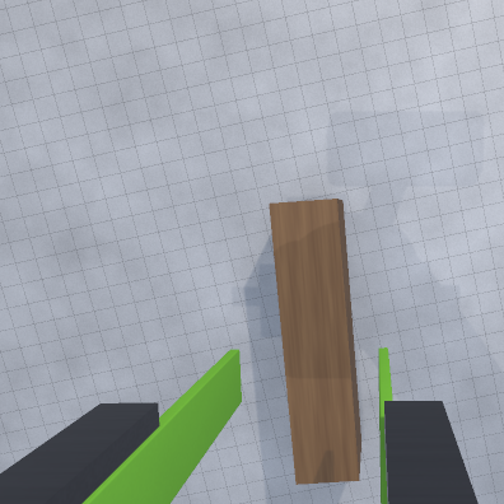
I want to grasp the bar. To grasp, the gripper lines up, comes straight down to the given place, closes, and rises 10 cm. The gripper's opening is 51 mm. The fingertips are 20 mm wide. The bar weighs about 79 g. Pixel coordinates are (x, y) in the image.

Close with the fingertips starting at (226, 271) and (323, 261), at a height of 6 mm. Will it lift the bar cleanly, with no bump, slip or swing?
No.
